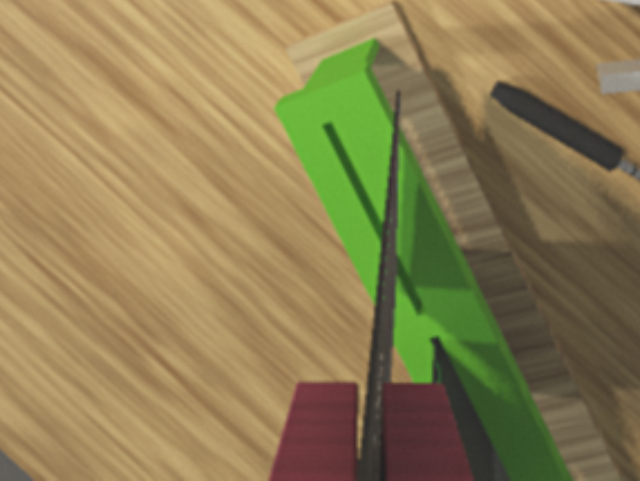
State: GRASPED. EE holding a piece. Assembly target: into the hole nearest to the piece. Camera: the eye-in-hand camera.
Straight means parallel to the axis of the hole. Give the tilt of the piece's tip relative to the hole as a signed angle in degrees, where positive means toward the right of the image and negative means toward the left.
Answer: -4°
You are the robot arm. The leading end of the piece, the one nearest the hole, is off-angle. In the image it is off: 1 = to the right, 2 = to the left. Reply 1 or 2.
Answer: 2
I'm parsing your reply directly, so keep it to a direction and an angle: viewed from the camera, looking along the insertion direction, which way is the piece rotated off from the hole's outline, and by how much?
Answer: clockwise 26°
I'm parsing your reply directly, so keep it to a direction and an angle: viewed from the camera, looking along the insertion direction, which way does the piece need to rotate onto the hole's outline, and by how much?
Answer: counterclockwise 26°
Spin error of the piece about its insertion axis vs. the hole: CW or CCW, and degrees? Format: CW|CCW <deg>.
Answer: CW 26
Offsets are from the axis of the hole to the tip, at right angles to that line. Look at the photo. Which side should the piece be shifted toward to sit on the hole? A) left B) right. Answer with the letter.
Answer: A
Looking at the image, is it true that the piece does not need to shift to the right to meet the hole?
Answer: Yes
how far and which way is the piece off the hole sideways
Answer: 3.8 mm right
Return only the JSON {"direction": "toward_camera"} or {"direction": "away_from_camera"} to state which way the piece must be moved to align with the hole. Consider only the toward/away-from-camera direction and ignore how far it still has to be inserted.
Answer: {"direction": "away_from_camera"}
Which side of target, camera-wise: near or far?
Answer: Near.
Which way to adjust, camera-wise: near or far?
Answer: Far.
